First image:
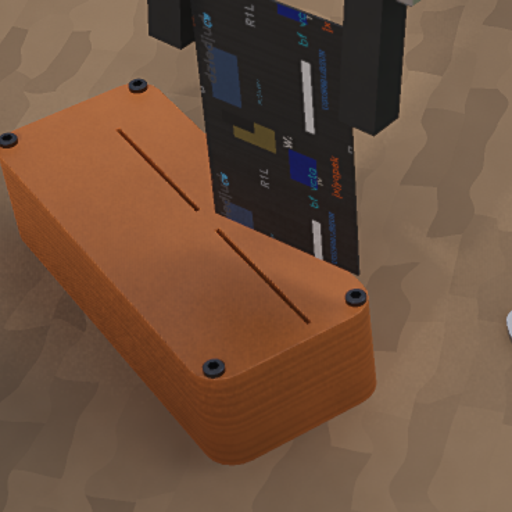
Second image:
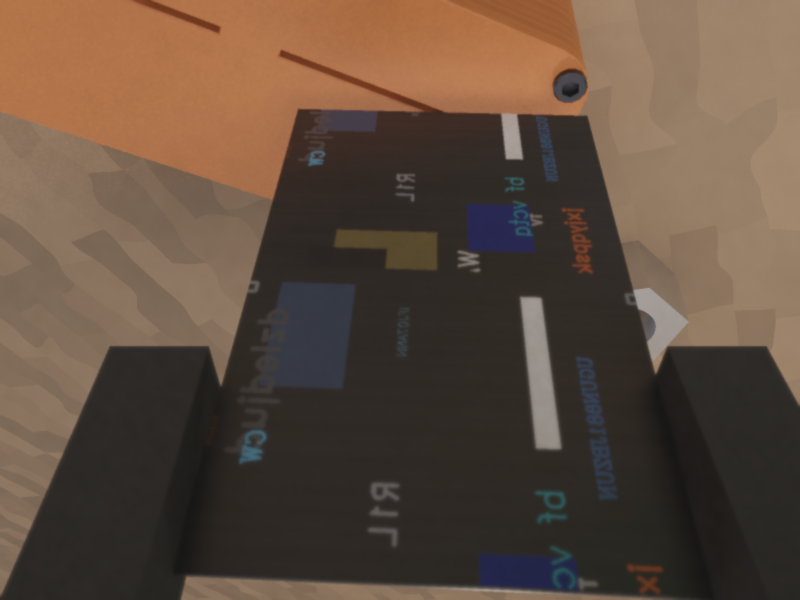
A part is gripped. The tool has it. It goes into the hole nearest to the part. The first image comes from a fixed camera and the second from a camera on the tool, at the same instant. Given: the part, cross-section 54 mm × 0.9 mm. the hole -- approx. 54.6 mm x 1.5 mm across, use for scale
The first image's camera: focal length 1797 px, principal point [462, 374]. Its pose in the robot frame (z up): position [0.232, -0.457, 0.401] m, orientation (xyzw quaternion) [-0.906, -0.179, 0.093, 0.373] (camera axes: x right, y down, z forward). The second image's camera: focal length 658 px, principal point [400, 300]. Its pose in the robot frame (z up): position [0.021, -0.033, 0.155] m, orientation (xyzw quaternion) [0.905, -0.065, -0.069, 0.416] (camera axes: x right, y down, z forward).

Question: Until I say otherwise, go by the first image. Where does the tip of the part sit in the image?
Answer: [286, 243]

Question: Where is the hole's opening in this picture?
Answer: [261, 274]

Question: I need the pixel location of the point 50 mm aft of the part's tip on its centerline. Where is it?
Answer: [274, 107]

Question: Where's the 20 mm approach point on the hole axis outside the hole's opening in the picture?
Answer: [254, 224]

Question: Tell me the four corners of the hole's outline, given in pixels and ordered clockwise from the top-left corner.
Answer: [216, 231], [220, 229], [310, 320], [305, 322]

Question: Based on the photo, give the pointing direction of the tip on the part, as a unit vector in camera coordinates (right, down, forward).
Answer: [0.00, 0.72, 0.69]

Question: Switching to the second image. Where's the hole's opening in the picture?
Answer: [408, 102]

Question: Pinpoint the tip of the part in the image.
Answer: [441, 113]

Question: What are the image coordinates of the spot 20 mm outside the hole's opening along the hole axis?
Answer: [402, 163]

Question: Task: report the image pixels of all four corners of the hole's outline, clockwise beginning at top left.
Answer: [284, 51], [525, 143], [521, 148], [282, 58]

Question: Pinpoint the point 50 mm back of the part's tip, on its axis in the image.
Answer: [440, 314]

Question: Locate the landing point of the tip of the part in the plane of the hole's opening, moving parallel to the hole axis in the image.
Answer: [443, 80]

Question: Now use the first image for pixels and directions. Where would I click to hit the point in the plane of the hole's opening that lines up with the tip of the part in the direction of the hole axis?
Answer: [290, 272]

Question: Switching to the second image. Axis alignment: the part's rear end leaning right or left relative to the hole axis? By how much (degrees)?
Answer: Right, 1°

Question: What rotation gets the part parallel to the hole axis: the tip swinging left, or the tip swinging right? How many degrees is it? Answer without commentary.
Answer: Right, 1°

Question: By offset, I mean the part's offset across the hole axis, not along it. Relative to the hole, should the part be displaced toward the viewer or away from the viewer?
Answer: Away from the viewer

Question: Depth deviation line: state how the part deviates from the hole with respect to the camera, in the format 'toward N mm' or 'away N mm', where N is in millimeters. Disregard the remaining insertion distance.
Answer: toward 5.7 mm

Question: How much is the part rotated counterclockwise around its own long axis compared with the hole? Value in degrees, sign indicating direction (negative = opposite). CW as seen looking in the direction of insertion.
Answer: 21

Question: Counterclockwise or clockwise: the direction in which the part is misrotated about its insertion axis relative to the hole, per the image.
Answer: counterclockwise

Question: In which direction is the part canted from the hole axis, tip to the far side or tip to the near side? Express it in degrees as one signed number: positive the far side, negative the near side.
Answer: 2
